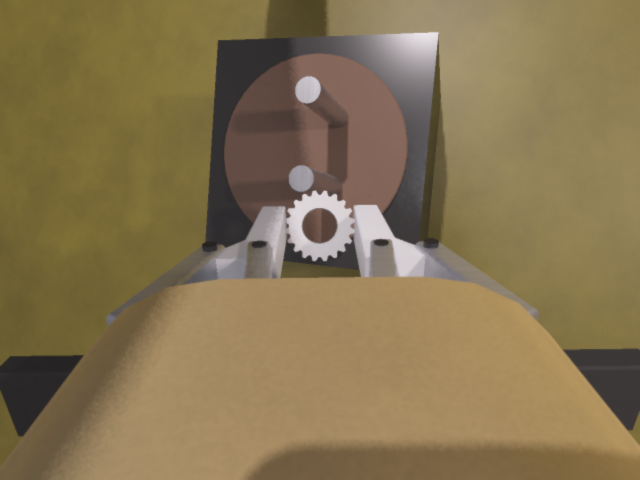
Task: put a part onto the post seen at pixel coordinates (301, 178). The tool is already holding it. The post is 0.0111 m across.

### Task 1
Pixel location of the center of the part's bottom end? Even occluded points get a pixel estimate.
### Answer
x=319, y=226

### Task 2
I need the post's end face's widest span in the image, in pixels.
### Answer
26 px

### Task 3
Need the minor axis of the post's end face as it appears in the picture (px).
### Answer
25 px

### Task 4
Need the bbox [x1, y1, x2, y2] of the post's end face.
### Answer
[288, 165, 313, 191]

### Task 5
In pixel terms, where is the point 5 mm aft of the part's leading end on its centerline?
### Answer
x=319, y=226

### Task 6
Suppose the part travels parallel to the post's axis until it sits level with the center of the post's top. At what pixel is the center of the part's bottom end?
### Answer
x=323, y=225

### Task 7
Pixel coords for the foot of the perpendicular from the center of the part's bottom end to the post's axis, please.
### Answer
x=296, y=177

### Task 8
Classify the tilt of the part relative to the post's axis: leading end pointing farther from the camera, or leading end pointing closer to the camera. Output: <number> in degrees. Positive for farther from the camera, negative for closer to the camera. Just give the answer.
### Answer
+16

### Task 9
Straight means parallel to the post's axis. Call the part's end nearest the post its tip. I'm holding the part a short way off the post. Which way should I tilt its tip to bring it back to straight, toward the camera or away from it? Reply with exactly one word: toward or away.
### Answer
toward

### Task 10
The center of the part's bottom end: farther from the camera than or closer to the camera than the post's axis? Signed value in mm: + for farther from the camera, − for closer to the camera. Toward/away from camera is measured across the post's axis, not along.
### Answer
-11.9
